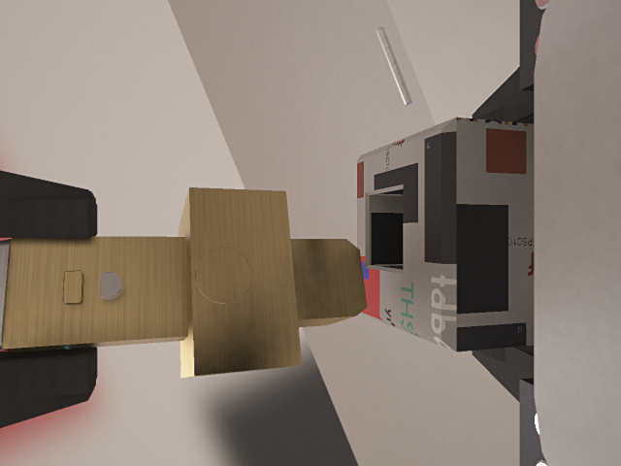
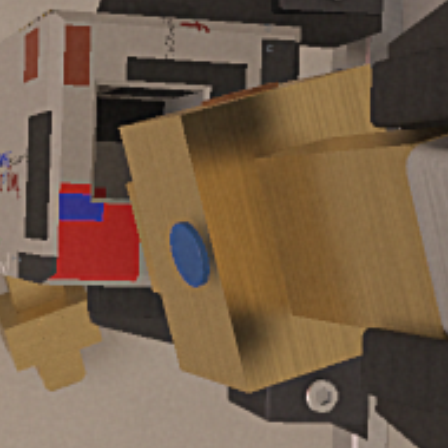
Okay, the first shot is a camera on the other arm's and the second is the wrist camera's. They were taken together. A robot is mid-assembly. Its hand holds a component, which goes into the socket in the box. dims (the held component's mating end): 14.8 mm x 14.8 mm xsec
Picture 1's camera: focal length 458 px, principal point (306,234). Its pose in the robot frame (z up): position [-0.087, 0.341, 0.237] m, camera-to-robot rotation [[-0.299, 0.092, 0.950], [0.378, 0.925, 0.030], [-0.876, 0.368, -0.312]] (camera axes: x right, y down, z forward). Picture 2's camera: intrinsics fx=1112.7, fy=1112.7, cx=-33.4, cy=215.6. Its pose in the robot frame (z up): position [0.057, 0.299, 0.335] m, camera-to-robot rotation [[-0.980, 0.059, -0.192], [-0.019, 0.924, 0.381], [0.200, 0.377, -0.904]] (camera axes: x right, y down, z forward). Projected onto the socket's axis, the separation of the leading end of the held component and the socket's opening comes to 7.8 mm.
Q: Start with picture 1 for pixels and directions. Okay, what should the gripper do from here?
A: Swing the component's back end 3° farther from the camera, pivoting on its tip. Roll it 17° clockwise, as seen from its back end. Move the component 11.2 mm up in the image and 0.9 mm farther from the camera. Then slide it straight in.

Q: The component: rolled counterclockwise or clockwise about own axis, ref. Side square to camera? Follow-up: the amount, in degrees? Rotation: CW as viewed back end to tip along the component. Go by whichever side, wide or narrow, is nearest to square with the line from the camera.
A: counterclockwise, 10°

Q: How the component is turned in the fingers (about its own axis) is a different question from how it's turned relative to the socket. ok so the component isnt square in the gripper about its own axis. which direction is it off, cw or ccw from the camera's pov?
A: ccw

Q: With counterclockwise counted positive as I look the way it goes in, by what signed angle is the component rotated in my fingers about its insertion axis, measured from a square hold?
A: 17°
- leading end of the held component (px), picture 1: (351,283)
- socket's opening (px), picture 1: (382,229)
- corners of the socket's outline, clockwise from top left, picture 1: (366,195), (401,188), (401,270), (366,264)
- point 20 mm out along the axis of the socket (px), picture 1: (292,229)
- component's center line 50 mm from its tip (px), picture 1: (81,293)
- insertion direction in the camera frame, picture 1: [0.95, 0.00, 0.30]
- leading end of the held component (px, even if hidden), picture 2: (178,222)
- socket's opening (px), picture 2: (151,143)
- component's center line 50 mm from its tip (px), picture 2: (407,229)
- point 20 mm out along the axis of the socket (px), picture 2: (207,134)
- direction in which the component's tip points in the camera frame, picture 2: [-0.24, -0.01, 0.97]
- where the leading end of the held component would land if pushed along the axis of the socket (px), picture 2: (158,222)
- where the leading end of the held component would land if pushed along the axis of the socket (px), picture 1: (385,282)
